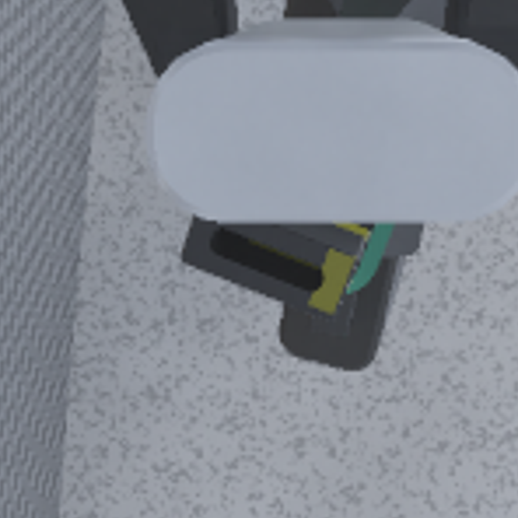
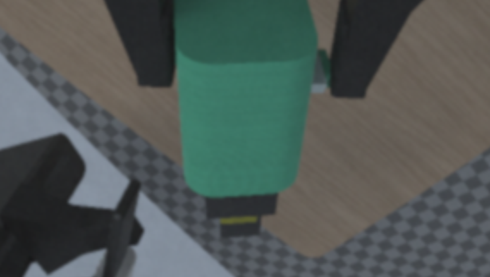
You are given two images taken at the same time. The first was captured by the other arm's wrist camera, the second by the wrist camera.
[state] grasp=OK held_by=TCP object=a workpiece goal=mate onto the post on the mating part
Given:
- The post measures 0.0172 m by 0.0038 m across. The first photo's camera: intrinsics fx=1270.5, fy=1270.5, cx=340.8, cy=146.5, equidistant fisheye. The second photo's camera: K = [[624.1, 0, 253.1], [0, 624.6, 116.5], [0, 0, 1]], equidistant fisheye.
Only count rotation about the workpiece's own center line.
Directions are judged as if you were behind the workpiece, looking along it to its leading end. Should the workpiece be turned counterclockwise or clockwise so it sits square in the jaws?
clockwise
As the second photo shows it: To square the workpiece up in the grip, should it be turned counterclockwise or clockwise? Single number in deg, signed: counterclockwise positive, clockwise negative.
-8
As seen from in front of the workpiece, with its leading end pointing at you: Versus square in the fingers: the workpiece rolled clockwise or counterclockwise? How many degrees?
clockwise, 8 degrees
